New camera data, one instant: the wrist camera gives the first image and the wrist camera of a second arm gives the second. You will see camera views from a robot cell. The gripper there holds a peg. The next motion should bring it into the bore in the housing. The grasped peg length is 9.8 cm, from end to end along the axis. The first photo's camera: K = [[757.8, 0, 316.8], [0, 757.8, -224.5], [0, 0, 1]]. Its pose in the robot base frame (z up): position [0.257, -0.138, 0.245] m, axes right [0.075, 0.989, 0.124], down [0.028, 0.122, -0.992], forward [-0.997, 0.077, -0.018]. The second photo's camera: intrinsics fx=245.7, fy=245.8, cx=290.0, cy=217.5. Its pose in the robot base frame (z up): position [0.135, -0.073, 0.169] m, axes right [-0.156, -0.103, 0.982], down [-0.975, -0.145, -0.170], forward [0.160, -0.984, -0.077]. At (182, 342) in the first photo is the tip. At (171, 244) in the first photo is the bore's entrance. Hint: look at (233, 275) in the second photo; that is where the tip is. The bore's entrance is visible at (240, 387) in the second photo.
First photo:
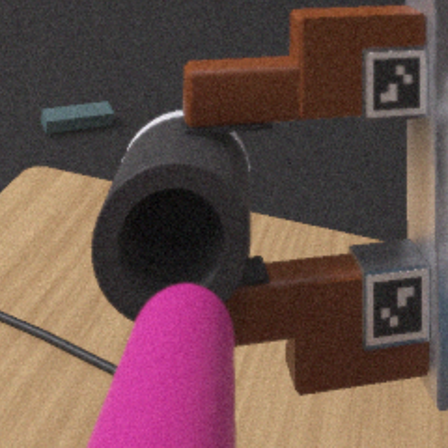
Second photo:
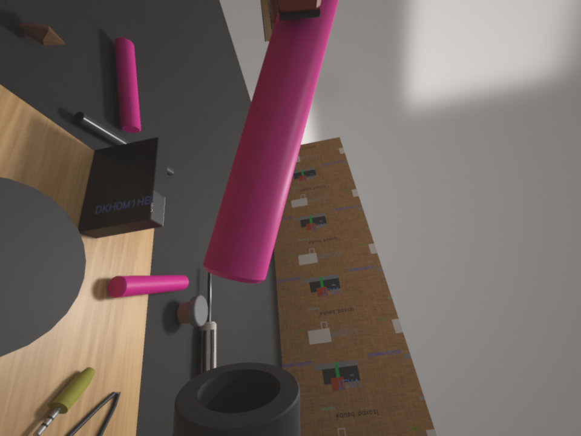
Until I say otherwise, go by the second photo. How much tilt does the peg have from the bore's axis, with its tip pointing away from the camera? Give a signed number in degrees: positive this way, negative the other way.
+4
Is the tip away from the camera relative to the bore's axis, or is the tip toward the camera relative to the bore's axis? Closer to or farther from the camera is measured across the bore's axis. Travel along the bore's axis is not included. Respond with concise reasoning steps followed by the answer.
The second photo: tip at (233, 275), bore at (240, 387)
The first photo: tip at (182, 342), bore at (171, 244)
Let g be the gap along the axis, d the offset away from the second photo's camera, and s the offset to the right in the second photo
s ≈ -2.7 mm
In the second photo it looks 25.2 mm out along the axis: 0.9 g + 0.43 d + 0.01 s = 25.2
In the first photo it looks 5.0 mm across the axis (right is positive): -0.93 d - 0.38 s = 5.0
Solving: g = 30.1 mm, d = -4.3 mm
Final answer: Toward
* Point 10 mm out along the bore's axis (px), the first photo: (166, 269)
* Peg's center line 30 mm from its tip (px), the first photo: (169, 416)
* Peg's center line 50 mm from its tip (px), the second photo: (280, 108)
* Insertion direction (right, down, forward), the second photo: [0.00, 0.99, -0.15]
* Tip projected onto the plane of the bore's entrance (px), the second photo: (229, 397)
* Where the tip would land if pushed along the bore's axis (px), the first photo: (194, 253)
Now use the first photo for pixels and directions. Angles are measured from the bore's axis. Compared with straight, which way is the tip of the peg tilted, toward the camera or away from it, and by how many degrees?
Away from the camera, 14°
